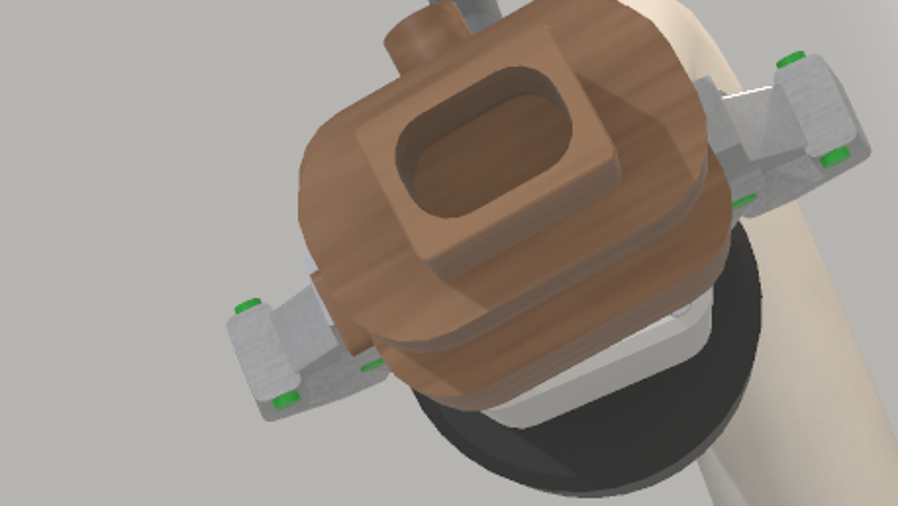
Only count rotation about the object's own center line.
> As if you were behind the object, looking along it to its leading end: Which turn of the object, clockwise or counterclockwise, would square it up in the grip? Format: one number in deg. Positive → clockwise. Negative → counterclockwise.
-5
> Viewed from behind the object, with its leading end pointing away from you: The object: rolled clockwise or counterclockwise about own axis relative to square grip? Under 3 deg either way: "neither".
clockwise
